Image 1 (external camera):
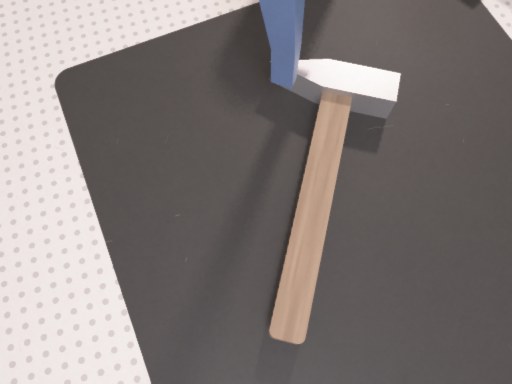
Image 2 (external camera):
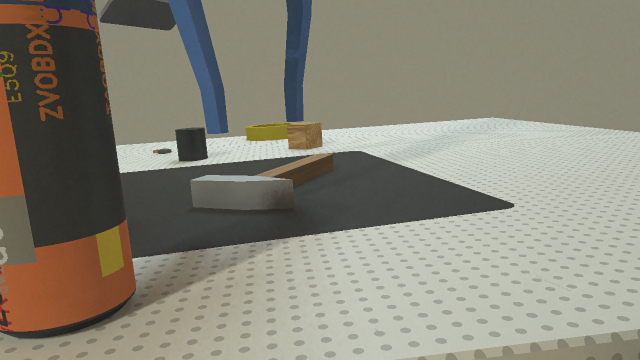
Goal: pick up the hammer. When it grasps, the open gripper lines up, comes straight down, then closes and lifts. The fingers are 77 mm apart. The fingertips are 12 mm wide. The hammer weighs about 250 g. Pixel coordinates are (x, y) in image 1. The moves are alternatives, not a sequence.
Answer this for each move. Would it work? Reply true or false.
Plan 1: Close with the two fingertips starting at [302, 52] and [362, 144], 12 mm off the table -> true
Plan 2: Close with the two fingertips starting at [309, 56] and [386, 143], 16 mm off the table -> true
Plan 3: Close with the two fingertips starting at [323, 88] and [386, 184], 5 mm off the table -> false
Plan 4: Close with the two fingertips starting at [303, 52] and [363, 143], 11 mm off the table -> true
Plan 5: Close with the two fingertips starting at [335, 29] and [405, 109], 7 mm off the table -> false
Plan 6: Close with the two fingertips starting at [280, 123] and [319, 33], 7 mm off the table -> true
